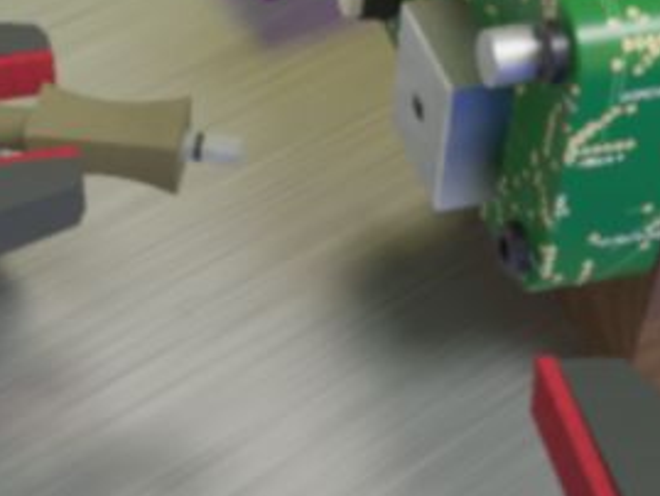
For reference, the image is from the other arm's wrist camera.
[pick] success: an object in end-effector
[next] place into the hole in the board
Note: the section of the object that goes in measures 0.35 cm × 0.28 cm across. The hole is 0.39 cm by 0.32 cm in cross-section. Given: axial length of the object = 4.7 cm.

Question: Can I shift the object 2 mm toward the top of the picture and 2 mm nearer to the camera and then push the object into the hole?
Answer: No. Tilt the object's rear end 14 degrees toward the bottom of the picture and 16 degrees nearer to the camera, pivoting on its tip. Then make that move, and push it straight in.
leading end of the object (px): x=240, y=151
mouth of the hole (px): x=417, y=106
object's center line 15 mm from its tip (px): x=115, y=138
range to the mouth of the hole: 18.6 cm
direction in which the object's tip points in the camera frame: [0.98, 0.11, -0.14]
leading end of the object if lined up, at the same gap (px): x=240, y=132
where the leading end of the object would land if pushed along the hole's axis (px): x=414, y=125
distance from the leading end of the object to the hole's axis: 3 mm
